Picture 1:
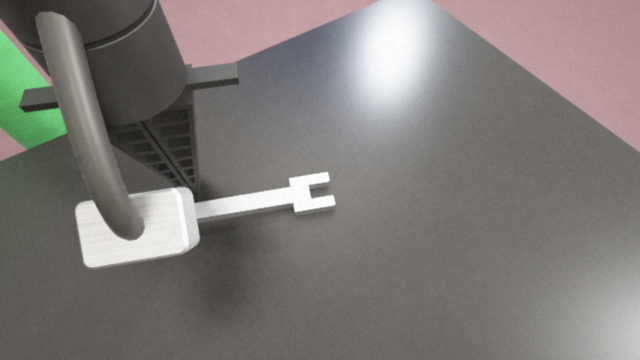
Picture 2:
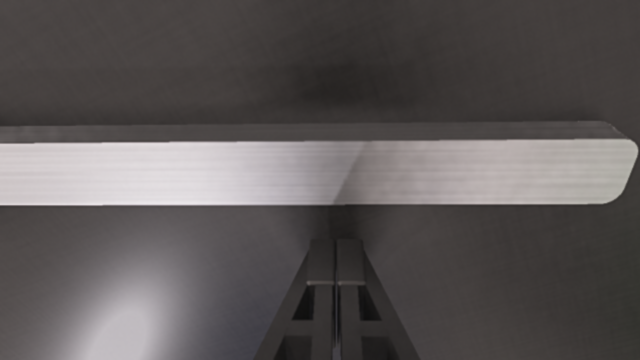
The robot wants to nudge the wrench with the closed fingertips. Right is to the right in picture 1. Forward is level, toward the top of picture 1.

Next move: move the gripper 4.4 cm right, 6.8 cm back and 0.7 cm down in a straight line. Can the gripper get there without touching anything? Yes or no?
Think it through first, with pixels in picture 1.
Path of the gripper's tip: (192, 183) to (235, 263)
Height above the table: 0.4 cm to -0.2 cm
After 1.3 cm, a finger hits the wrench at (204, 201).
Answer: No
